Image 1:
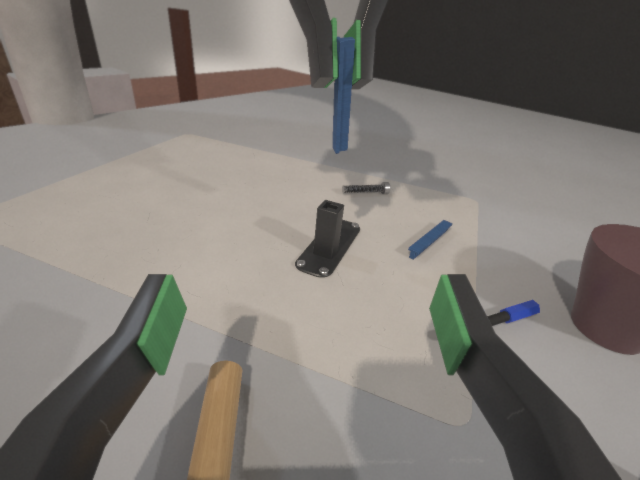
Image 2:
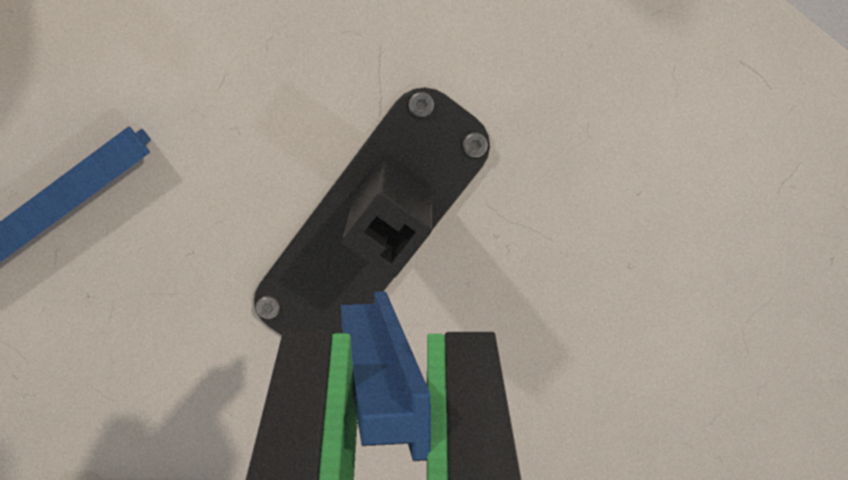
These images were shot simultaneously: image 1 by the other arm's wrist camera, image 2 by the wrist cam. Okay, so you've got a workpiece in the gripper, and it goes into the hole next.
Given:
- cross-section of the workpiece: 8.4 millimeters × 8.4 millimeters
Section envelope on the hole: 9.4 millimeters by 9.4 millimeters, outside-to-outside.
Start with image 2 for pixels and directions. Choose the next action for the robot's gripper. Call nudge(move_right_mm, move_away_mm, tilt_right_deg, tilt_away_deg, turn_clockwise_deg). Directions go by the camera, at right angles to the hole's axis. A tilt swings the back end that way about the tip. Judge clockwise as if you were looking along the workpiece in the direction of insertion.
nudge(2.4, -2.9, -6, 11, 37)
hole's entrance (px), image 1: [331, 206]
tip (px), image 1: [340, 150]
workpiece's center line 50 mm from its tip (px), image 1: [344, 66]
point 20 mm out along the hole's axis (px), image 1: [334, 179]
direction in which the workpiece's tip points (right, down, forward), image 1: [0.00, 0.70, 0.71]
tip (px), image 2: [364, 314]
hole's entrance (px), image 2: [386, 236]
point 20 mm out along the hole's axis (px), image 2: [383, 266]
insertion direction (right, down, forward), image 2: [0.00, -0.31, 0.95]
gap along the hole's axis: 0.0388 m
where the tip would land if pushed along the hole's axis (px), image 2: [374, 247]
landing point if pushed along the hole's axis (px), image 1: [333, 204]
